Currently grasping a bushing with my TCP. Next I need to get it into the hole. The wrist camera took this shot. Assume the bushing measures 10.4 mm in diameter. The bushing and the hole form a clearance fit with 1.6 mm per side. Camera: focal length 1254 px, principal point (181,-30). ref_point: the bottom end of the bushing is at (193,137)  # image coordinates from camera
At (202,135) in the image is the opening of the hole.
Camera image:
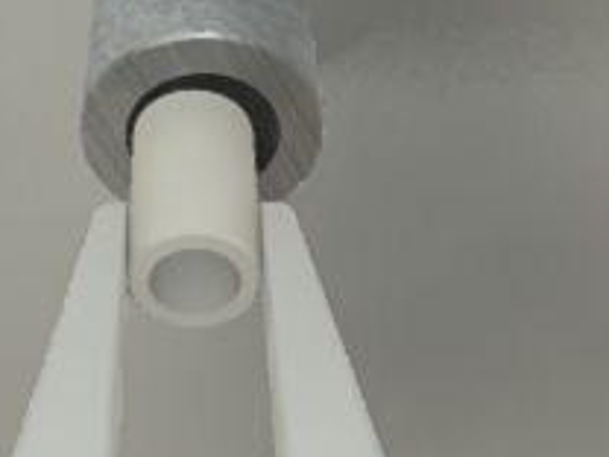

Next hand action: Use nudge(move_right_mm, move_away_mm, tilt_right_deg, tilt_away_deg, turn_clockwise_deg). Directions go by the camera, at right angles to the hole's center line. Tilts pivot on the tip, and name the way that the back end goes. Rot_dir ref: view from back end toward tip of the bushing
nudge(0.9, -0.1, 0, 0, 0)
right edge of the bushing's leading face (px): (252,136)
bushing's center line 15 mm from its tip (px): (194,263)
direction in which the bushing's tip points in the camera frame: [0.00, -0.53, 0.85]
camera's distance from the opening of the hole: 11.0 cm
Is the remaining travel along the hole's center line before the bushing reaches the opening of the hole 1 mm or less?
yes
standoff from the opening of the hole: 0.2 mm
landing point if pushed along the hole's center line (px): (193,136)
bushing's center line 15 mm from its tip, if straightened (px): (194,262)
